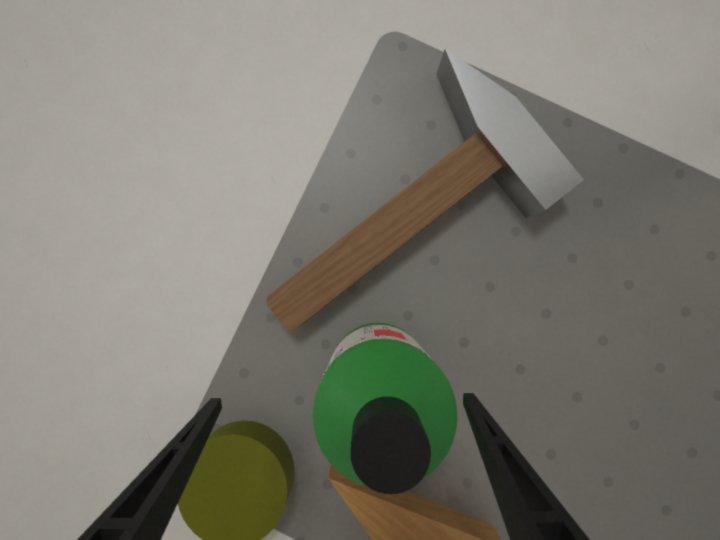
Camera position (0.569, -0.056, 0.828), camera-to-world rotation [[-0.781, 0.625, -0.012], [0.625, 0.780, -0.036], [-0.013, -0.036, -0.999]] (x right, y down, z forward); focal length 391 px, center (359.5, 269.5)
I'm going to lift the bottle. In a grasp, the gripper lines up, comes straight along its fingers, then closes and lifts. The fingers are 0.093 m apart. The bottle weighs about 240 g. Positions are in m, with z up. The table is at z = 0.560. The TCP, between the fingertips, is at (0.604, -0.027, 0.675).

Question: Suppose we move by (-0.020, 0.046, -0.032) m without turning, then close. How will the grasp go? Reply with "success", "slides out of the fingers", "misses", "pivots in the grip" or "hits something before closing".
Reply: hits something before closing

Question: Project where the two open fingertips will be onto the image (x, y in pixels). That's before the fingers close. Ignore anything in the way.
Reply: (341, 433) and (542, 429)

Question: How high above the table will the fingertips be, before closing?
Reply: 0.083 m
